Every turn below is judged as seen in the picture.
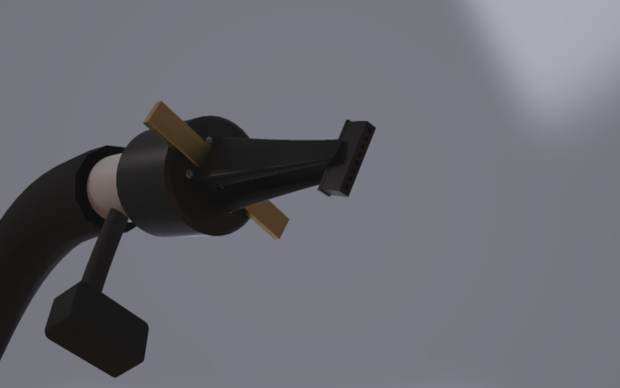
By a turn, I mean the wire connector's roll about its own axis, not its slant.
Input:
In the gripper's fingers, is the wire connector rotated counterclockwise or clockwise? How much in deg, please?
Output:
11° counterclockwise

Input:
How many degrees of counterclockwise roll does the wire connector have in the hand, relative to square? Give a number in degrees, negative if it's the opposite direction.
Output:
11

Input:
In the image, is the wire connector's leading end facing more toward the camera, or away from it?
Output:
Toward
